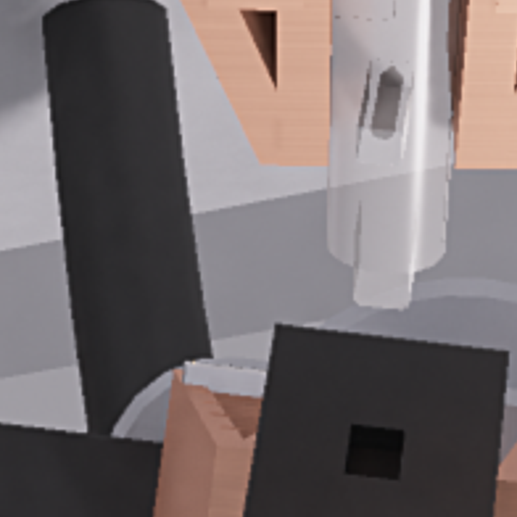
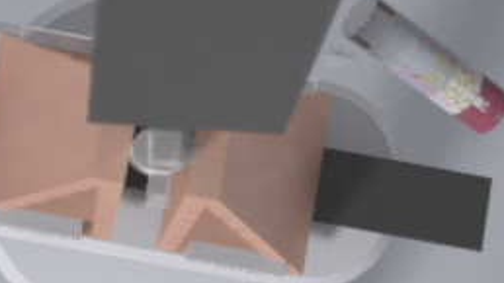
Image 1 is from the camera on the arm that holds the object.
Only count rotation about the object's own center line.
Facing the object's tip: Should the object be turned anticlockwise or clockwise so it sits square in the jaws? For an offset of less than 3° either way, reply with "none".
Clockwise
